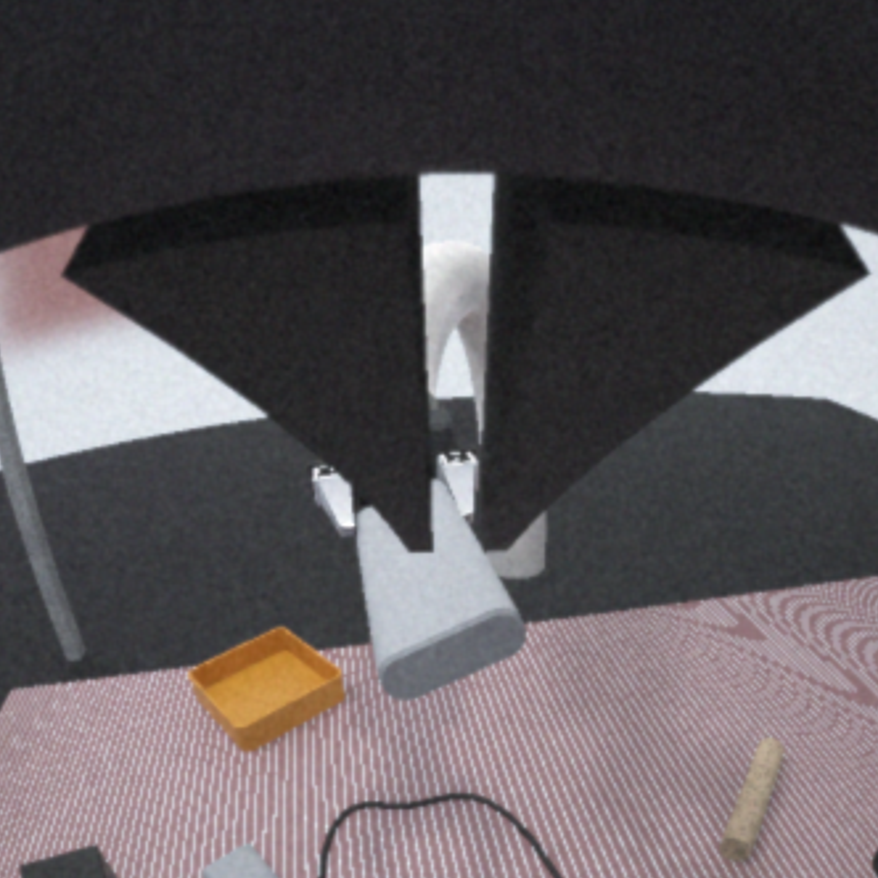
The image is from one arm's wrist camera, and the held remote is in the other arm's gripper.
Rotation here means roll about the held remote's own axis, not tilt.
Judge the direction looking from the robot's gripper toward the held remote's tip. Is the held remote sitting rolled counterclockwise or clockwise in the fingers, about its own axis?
Clockwise
